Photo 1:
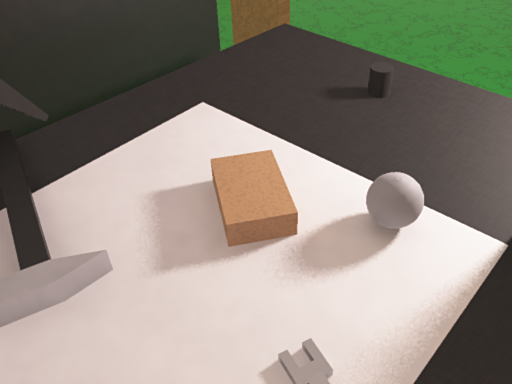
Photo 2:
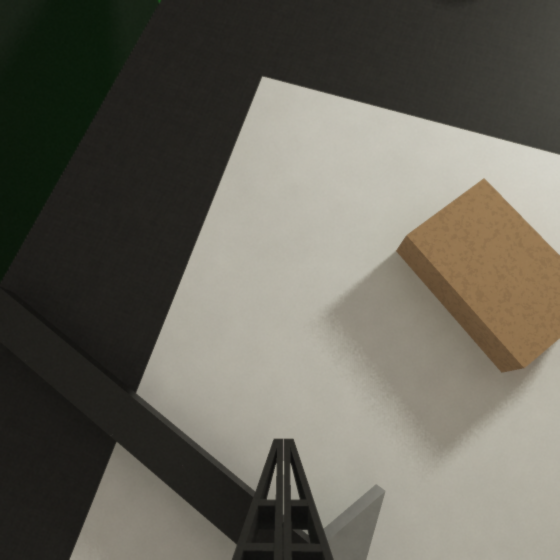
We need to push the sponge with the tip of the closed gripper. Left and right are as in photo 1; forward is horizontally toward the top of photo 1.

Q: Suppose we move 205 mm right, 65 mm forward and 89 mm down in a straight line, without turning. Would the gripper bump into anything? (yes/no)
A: no
